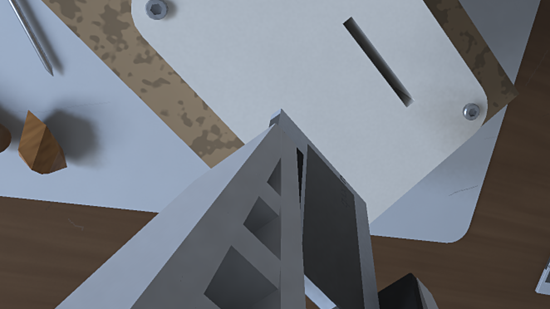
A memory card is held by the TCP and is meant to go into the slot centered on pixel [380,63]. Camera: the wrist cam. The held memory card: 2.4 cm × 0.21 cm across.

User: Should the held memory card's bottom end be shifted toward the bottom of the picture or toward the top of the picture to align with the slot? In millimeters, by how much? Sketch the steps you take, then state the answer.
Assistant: Leading end at [320, 160], slot at [380, 63]
Gap along the axis ≈ 21.9 mm
Pushed straight in, it lands at [299, 122]
Its miss has a component of 52.6 px toward the bottom of the picture
Scale that way ≈ 4.51 px/mm
Offset = 52.6 / 4.51 = 11.7 mm
=> up, 11.7 mm
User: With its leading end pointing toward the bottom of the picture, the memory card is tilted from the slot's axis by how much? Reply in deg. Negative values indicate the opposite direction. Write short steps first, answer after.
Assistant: Leading end at [320, 160]
30 mm back along its center line: [319, 286]
If it were straight, that would be at [372, 251]
The difference has a component of 31.2 px toward the bottom of the picture
At about 7.27 px/mm, that's 31.2 / 7.27 = 4.3 mm
Its back end leans asin(4.3 / 30) = 8° that way, so its leading end points toward the top of the picture
=> -8
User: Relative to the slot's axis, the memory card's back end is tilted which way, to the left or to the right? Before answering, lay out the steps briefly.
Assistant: Leading end at [320, 160]
30 mm back along its center line: [319, 286]
If it were straight, that would be at [372, 251]
The difference has a component of 51.3 px to the left
At about 8.08 px/mm, that's 51.3 / 8.08 = 6.3 mm
Its back end leans asin(6.3 / 30) = 12° that way, so its leading end points to the right
=> left
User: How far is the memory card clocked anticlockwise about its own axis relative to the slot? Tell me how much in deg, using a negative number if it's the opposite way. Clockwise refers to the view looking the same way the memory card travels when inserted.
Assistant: 0
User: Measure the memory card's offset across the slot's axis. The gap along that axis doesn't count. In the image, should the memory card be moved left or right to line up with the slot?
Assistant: Right
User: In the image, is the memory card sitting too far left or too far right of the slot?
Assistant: Left
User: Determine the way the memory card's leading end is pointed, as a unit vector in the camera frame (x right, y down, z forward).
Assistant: [-0.07, -0.38, 0.92]
